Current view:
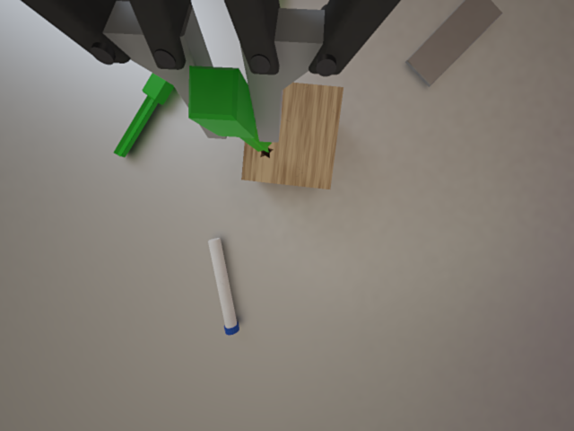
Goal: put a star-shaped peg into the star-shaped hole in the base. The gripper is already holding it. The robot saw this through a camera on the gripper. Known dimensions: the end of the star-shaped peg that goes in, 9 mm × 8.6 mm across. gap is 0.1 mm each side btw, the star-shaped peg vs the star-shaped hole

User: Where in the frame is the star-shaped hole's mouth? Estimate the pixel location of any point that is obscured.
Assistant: (265, 151)

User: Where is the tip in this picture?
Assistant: (264, 145)

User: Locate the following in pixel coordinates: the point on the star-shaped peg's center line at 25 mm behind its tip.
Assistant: (255, 136)

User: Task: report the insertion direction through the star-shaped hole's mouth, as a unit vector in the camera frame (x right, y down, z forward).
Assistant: [0.05, -0.12, 0.99]

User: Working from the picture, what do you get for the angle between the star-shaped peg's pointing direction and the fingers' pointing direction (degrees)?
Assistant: 25 degrees

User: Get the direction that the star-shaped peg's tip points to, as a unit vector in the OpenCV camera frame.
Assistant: [0.07, -0.12, 0.99]

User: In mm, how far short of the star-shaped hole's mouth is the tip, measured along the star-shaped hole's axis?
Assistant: Unclear from nearly end-on: about 3 to 20 mm. A side view would help.

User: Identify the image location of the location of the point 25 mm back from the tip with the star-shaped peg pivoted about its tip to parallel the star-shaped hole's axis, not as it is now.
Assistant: (256, 136)

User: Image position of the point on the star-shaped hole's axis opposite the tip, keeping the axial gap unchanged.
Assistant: (262, 148)

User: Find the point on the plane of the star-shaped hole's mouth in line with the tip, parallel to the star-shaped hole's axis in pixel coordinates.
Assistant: (266, 148)

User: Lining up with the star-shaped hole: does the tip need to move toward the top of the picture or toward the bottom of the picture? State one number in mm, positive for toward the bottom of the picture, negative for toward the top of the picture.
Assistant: +1.5

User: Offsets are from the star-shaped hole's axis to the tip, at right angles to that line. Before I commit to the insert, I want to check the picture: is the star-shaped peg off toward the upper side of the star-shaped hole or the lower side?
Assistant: It's off toward the upper side in the picture.

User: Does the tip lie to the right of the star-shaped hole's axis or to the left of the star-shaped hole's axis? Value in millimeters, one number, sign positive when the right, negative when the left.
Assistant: +0.7
